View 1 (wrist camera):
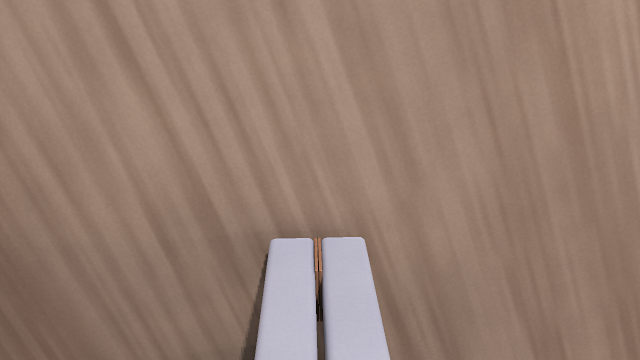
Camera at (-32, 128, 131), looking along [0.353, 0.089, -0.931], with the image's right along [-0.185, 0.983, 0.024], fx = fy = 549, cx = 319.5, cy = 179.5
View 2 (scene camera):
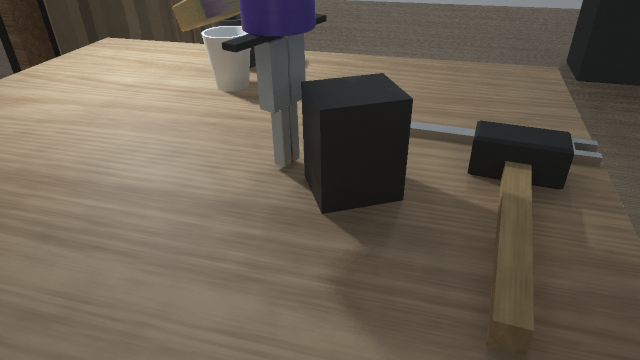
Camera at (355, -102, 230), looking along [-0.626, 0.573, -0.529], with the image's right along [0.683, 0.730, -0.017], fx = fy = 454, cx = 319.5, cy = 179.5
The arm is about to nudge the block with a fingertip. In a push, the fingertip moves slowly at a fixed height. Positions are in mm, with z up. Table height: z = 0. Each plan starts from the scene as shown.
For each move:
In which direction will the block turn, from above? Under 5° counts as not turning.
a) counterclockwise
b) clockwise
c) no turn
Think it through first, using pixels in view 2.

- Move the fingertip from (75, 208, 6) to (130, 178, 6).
Center of mass: (353, 141)
Path: (357, 149) to (379, 180)
Looking along the push, its line passes 25 mm left of the center of mass.
Pushing on the left turns it clockwise.
Answer: b

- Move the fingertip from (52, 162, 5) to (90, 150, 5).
Center of mass: (353, 141)
Path: (309, 158) to (326, 176)
Looking along the push, its line passes 16 mm right of the center of mass.
Pushing on the right turns it counterclockwise.
Answer: a

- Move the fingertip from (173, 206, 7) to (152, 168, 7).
Center of mass: (353, 141)
Path: (435, 186) to (390, 193)
Looking along the push, its line passes 28 mm left of the center of mass.
Pushing on the left turns it clockwise.
Answer: b

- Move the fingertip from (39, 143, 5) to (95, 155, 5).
Center of mass: (353, 141)
Path: (287, 160) to (334, 177)
The line of the push goes through the center of mass.
The fingertip meets that side 40° from head-on, so it slides along it, and the force ends up right of the center of mass.
That turns it counterclockwise.
Answer: a

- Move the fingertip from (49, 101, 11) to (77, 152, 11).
Center of mass: (353, 141)
Path: (259, 174) to (319, 165)
Looking along the push, its line passes 30 mm left of the center of mass.
Pushing on the left turns it clockwise.
Answer: b

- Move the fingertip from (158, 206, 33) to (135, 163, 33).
Center of mass: (353, 141)
Path: (424, 155) to (372, 162)
Looking along the push, its line passes 16 mm left of the center of mass.
Pushing on the left turns it clockwise.
Answer: b
